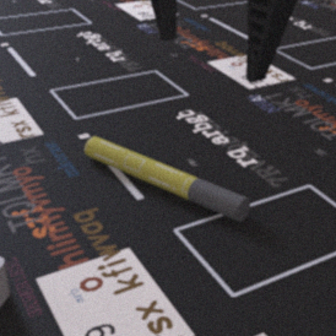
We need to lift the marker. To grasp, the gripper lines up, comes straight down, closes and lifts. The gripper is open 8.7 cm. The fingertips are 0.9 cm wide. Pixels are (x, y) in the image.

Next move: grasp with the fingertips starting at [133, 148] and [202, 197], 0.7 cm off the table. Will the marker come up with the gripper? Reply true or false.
false
